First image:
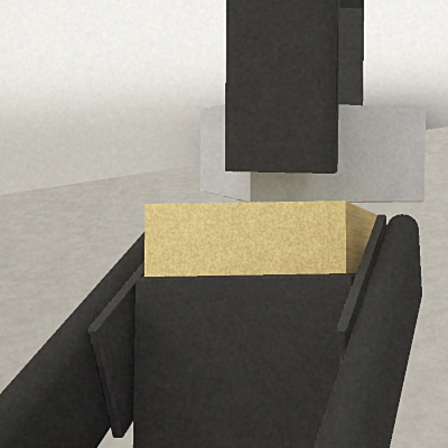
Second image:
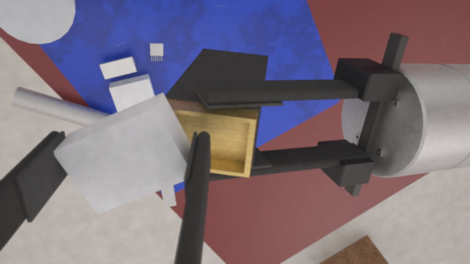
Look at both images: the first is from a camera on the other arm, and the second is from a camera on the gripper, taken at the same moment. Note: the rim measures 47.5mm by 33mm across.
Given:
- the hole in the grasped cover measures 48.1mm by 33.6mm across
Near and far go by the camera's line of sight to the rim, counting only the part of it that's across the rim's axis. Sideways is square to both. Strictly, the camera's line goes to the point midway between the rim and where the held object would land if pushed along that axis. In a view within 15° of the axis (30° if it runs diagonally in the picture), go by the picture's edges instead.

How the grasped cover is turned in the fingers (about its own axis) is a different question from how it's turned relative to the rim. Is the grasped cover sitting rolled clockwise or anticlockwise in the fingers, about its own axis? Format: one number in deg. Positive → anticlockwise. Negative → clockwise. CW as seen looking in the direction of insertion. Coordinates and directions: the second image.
24
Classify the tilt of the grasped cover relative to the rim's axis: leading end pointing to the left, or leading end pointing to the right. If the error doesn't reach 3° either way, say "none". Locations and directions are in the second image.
left
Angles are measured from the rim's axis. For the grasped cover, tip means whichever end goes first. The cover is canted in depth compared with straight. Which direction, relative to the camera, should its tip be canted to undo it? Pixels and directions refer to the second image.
Toward the camera
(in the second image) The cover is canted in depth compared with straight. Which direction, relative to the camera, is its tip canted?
Away from the camera
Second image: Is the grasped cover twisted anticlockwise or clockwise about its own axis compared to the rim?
anticlockwise
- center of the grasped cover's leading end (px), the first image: (305, 196)
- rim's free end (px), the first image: (280, 211)
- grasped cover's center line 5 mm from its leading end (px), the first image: (305, 174)
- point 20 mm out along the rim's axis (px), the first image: (280, 108)
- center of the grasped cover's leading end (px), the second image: (134, 144)
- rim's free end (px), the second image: (205, 143)
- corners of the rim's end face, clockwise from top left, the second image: (158, 107), (256, 119), (249, 177), (159, 165)
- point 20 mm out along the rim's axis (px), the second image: (196, 164)
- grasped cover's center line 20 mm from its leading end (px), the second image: (124, 164)
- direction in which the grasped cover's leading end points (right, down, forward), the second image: [-0.01, -0.42, 0.91]
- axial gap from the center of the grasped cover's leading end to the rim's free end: 5.7 mm
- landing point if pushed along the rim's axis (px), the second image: (138, 139)
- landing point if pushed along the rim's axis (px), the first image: (305, 221)
